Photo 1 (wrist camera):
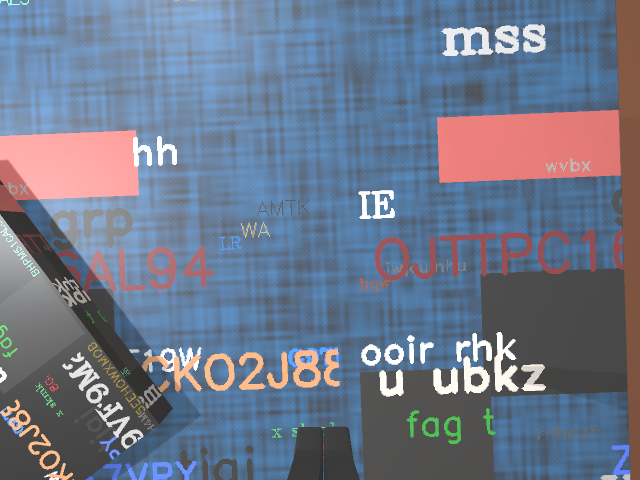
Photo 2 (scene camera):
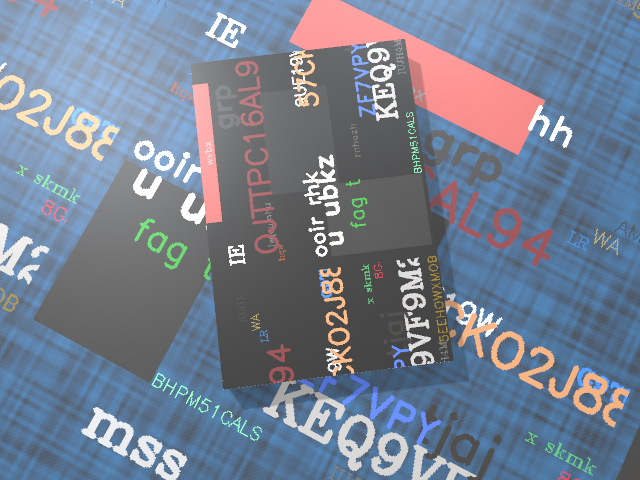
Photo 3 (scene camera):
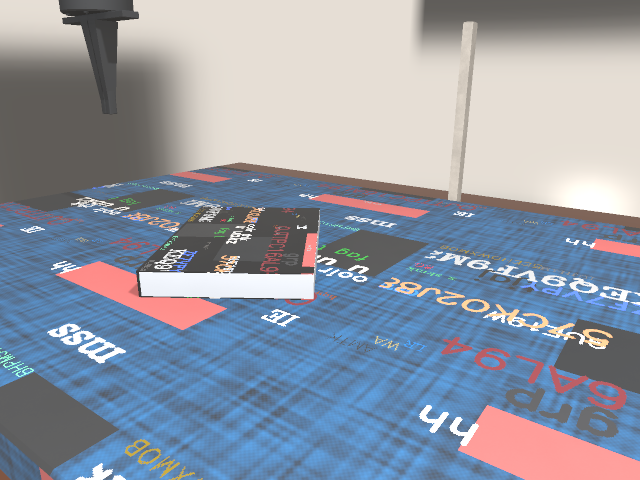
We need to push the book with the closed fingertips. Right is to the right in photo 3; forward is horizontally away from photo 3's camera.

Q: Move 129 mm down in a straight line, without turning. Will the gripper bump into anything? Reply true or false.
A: true
